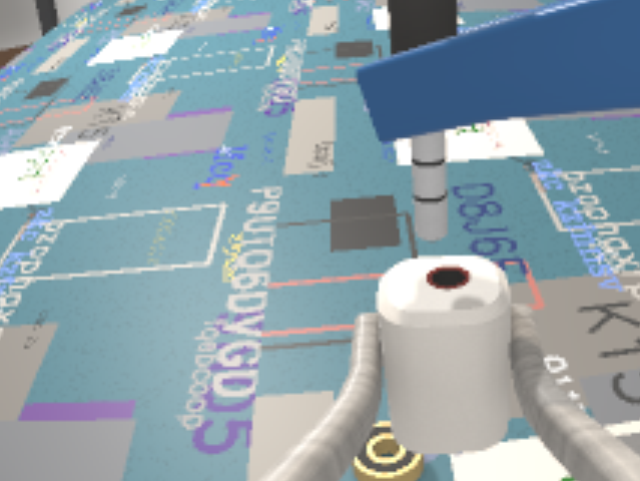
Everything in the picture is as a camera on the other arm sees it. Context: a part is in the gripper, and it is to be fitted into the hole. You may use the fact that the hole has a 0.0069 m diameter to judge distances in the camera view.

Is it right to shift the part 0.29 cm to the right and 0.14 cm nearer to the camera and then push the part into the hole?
Not yet. Tilt the part's back end 4° further from the camera, pivoting on its tip. Then make that move, and slide it straight in.
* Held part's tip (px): [431, 235]
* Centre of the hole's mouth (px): [448, 277]
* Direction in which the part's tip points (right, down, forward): [0.03, 0.85, 0.52]
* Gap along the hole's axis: 0.89 cm
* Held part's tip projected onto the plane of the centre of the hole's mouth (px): [434, 274]
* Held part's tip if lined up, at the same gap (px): [446, 238]
